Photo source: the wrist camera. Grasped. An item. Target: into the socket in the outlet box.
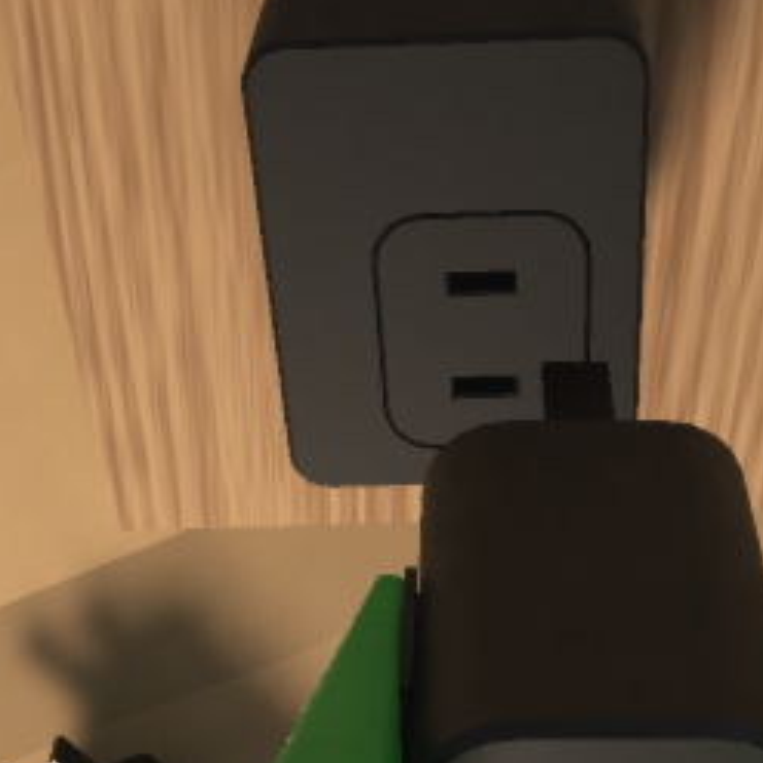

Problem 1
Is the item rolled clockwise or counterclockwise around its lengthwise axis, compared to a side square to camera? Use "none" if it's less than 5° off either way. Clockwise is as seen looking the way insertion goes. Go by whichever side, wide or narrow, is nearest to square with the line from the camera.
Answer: clockwise
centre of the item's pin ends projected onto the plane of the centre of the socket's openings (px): [561, 317]
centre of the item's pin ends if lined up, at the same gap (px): [485, 443]
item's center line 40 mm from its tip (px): [596, 699]
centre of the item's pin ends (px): [571, 423]
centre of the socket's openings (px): [484, 335]
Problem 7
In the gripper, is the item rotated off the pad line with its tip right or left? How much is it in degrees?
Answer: 0°
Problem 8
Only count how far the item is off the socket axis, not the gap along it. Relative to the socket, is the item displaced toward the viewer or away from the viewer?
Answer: Toward the viewer
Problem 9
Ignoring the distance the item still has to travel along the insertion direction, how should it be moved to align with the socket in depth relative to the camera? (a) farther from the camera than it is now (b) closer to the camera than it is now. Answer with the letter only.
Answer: a
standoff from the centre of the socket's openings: 21.3 mm
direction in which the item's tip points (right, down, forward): [0.00, -0.64, 0.76]
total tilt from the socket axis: 0°
